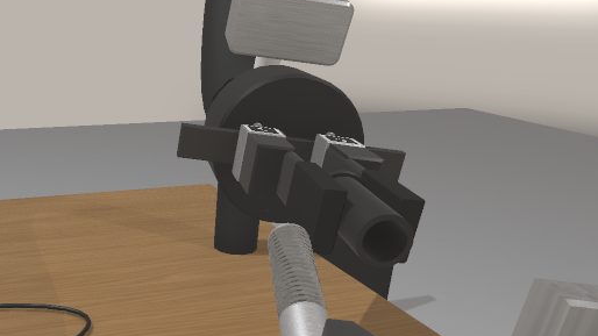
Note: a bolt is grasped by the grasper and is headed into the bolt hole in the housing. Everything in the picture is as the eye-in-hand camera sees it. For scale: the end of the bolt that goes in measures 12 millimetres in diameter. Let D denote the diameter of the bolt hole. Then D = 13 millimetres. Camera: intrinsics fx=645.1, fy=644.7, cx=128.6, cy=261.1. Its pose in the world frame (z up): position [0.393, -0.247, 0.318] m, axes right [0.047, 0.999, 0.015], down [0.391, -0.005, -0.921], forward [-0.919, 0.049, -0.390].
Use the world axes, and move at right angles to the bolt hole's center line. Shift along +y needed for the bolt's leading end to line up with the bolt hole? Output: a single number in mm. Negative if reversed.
28.6
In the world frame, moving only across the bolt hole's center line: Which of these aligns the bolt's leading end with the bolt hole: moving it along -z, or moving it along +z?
-z
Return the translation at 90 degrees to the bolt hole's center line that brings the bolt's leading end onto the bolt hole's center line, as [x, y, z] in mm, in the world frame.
[1.4, 28.6, -0.7]
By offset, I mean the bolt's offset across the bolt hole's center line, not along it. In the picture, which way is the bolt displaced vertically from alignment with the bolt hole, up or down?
Up
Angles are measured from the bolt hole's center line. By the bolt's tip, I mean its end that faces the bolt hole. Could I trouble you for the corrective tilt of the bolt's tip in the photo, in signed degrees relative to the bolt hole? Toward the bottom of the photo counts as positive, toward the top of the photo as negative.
+14°
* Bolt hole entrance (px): (384, 241)
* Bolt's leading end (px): (287, 239)
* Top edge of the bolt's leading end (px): (290, 222)
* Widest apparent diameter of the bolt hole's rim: 47 px
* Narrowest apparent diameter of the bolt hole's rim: 40 px
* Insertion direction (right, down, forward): [0.00, -0.38, 0.93]
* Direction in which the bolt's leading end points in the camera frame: [0.09, -0.59, 0.80]
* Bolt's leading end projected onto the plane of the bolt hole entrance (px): (286, 237)
